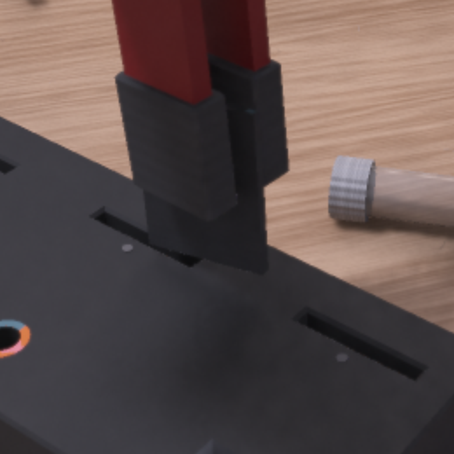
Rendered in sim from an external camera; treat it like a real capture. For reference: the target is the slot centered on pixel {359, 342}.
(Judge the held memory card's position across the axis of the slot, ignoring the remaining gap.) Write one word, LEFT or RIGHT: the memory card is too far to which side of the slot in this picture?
LEFT
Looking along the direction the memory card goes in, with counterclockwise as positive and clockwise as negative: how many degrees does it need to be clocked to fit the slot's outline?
-10°
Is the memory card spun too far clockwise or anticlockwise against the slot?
anticlockwise
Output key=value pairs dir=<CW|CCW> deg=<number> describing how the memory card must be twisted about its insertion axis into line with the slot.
dir=CW deg=10
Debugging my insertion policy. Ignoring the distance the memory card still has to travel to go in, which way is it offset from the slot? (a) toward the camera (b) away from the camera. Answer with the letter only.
b
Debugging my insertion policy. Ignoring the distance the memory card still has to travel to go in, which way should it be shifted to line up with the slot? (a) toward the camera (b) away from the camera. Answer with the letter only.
a
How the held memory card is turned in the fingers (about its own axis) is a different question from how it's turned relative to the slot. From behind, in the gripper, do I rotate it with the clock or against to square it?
with
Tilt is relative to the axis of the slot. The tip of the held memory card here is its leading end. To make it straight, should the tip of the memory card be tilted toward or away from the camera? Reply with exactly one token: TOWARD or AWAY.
AWAY
